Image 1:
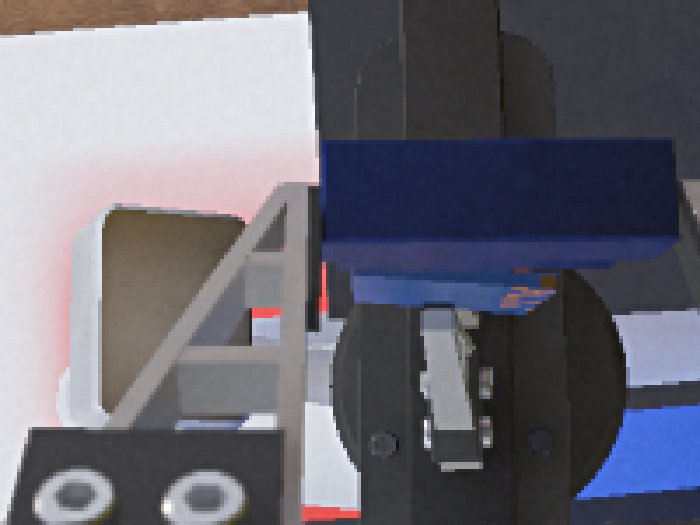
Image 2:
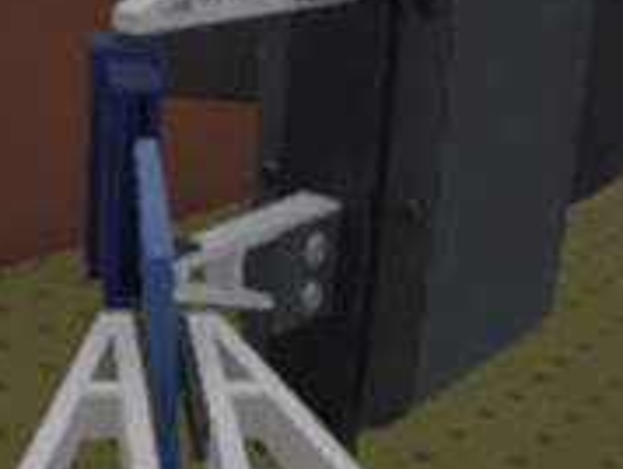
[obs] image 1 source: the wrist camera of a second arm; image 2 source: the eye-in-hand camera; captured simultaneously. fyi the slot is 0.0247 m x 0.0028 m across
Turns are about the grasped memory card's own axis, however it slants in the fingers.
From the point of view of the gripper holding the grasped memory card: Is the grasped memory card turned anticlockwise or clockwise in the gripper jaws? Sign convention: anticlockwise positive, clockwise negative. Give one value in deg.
5
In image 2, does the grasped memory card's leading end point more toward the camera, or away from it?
away
